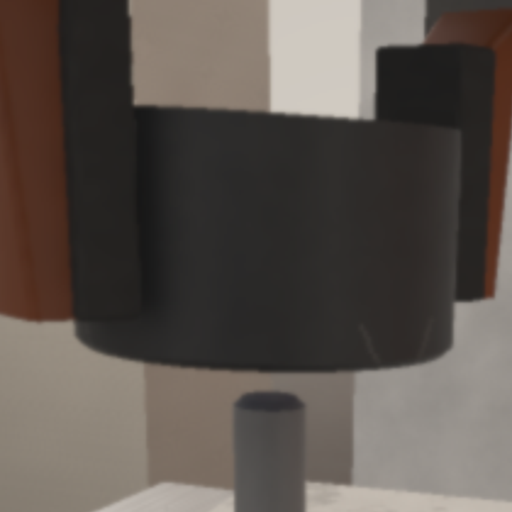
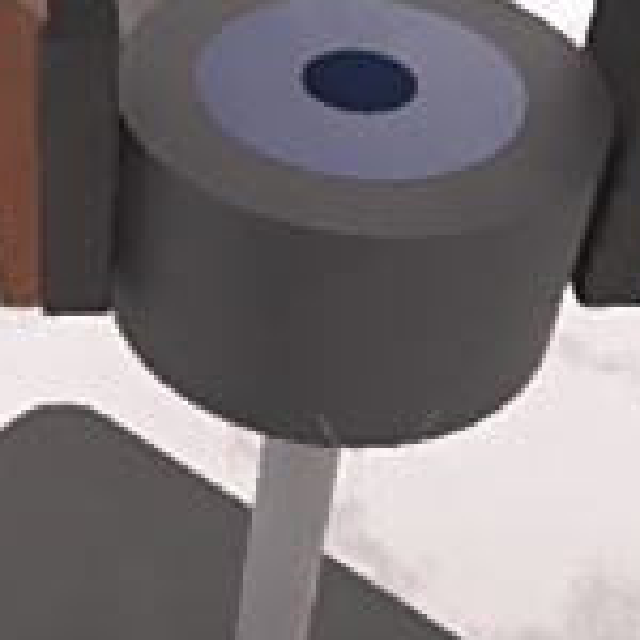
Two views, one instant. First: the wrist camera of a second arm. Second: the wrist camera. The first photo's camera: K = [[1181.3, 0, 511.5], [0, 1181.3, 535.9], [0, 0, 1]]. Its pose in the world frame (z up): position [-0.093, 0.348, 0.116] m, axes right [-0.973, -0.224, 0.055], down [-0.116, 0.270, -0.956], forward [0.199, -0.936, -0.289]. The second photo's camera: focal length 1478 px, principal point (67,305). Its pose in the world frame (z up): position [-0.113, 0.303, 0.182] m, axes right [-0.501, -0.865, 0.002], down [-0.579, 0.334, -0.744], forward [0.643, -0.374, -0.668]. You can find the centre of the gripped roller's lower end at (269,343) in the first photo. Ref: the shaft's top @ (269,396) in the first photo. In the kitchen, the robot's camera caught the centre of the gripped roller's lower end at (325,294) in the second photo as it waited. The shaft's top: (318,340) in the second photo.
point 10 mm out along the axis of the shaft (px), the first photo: (269,297)
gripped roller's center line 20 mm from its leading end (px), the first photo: (268,136)
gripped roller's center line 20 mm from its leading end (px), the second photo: (356,97)
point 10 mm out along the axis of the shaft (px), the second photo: (332,252)
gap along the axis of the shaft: 5.4 mm
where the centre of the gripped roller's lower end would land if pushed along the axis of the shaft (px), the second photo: (318,339)
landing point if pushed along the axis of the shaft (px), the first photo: (269,396)

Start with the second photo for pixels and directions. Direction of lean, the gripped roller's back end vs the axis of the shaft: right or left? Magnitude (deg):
0.0°
